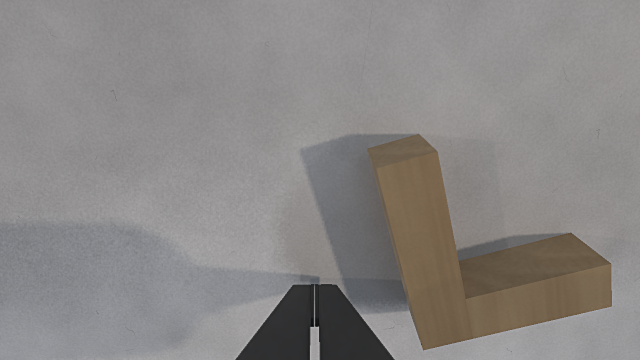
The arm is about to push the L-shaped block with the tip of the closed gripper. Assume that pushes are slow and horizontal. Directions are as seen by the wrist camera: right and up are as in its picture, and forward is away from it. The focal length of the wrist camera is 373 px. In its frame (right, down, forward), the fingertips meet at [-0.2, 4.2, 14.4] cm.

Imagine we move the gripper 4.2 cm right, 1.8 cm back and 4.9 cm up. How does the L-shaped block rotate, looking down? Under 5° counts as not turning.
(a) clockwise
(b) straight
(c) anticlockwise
a
